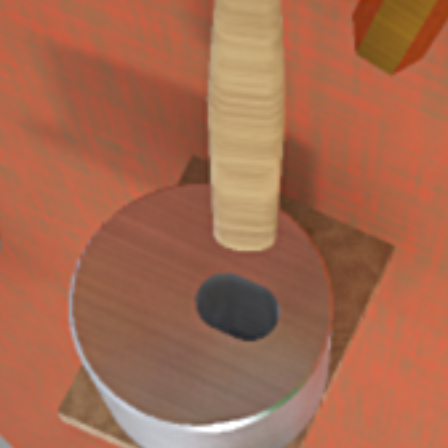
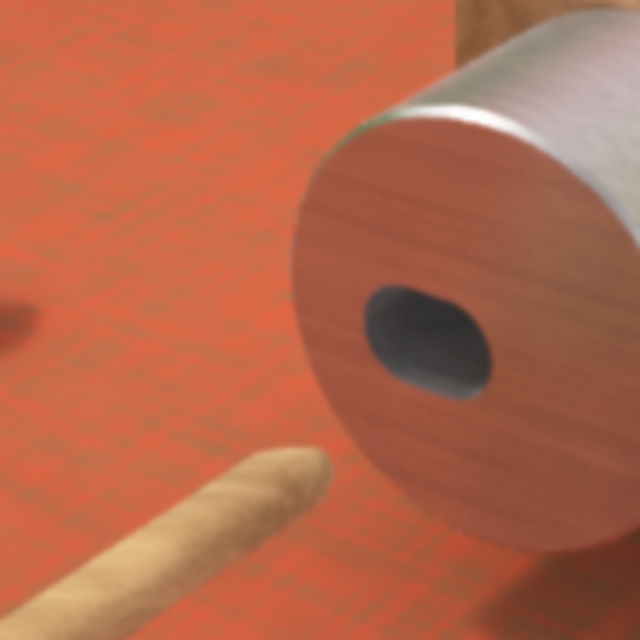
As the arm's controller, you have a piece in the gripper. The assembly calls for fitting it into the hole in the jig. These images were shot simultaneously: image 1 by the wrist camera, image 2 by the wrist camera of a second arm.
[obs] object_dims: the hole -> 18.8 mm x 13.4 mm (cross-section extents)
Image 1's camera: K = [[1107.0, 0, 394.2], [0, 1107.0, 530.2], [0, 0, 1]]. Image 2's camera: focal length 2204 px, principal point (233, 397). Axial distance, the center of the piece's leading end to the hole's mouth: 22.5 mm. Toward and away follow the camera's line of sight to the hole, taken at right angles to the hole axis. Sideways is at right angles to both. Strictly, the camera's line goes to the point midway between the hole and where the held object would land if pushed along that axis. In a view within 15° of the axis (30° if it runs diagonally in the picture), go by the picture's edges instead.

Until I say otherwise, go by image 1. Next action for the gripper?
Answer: Swing the piece's rear end 3° left, pivoting on its leading end. Roll it 22° clockwise, as seen from its rear end. Move the piece 3.0 mm left and 4.6 mm closer to the camera. Then push it straight in.
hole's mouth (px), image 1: (237, 306)
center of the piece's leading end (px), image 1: (244, 240)
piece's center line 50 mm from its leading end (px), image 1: (246, 102)
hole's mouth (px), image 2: (426, 342)
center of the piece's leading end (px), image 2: (310, 463)
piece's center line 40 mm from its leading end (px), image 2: (59, 633)
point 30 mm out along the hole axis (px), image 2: (269, 451)
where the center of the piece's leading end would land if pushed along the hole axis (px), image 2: (425, 381)
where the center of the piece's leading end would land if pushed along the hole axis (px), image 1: (249, 285)
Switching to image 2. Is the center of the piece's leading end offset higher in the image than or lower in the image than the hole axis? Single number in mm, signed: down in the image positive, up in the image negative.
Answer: 3.8
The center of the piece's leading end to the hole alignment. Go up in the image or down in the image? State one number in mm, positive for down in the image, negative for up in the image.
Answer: -3.8
